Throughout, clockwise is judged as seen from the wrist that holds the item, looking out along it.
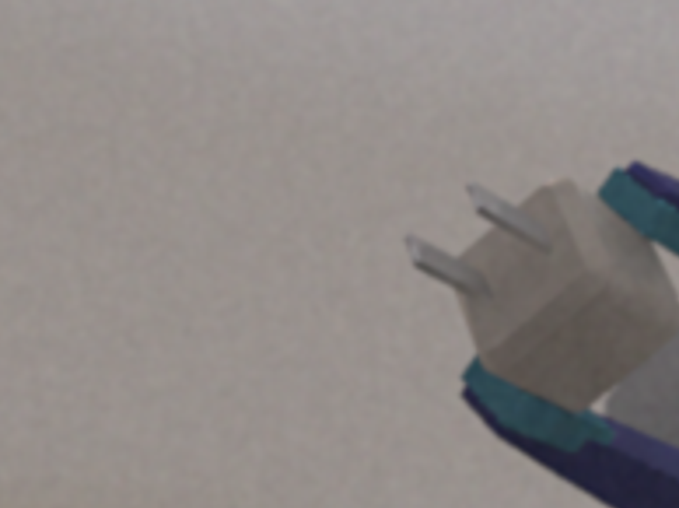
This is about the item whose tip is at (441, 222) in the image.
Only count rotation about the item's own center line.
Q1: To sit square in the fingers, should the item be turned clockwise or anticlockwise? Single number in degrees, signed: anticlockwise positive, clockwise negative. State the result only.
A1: -18
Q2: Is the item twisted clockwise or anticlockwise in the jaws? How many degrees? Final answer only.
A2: Anticlockwise, 18°
